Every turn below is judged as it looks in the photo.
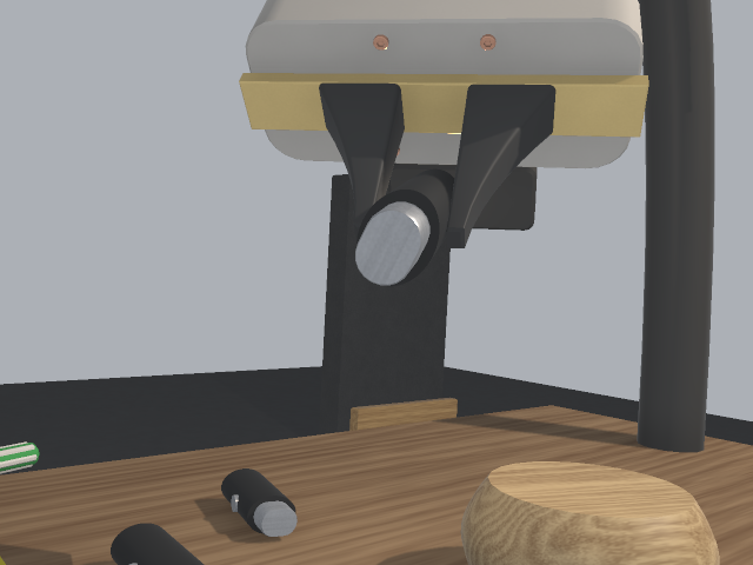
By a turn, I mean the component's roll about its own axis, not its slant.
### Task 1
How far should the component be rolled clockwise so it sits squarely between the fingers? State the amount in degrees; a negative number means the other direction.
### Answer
-26
